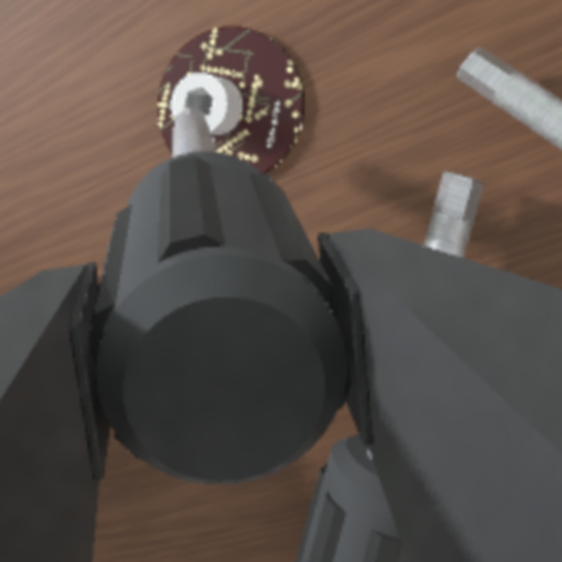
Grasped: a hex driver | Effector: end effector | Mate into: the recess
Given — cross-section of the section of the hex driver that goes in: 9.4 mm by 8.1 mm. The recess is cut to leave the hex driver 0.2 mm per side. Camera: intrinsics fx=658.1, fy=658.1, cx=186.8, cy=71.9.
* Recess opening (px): [198, 103]
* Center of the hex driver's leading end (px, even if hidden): [190, 122]
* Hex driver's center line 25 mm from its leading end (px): [193, 146]
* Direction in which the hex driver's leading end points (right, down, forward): [-0.02, -0.16, 0.99]
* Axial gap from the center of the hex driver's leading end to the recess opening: 12.0 mm
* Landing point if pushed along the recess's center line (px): [208, 124]
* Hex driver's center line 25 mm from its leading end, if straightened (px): [144, 118]
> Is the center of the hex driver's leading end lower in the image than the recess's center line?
Yes
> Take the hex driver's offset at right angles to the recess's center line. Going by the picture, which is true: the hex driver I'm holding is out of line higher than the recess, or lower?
lower
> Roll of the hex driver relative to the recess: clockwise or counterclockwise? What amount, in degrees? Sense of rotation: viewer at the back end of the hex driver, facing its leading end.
Counterclockwise, 16°
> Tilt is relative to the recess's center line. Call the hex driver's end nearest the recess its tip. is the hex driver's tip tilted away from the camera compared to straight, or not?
yes
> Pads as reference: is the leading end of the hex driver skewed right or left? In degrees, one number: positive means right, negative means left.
0
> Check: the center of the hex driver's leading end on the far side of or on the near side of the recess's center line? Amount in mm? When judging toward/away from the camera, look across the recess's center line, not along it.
Near side, 4.2 mm
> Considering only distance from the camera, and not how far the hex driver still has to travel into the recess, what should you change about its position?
Move it farther from the camera
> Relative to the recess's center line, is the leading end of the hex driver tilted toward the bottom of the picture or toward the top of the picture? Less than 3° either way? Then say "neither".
Up
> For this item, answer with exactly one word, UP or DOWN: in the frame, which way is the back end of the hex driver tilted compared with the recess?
DOWN
